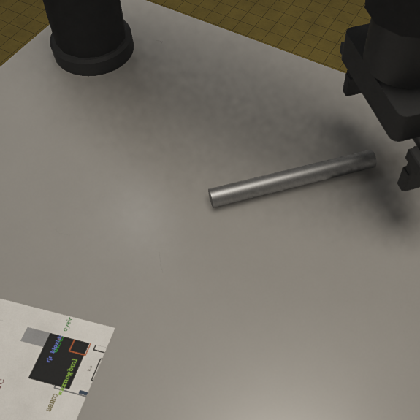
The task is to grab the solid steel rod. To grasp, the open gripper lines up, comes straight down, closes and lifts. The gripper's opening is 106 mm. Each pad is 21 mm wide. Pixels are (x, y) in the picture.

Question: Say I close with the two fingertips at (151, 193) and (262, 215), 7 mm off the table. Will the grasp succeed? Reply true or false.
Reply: false
